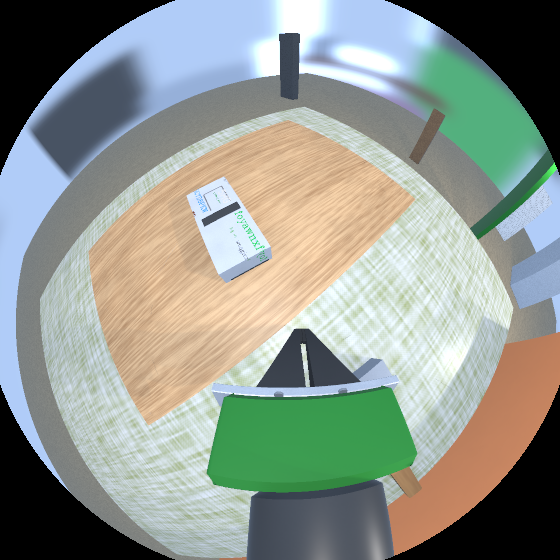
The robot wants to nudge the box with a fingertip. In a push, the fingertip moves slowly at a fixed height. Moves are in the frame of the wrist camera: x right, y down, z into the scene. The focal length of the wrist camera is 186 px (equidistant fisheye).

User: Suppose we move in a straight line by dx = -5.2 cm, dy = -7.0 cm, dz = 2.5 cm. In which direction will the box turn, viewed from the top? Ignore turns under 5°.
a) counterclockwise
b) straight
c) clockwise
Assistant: b

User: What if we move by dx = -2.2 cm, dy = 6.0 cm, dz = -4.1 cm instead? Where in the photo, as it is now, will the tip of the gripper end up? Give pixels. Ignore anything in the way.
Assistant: (274, 420)

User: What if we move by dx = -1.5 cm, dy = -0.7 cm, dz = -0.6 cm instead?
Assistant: (283, 324)

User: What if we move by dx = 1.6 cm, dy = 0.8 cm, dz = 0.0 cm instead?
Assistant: (320, 338)
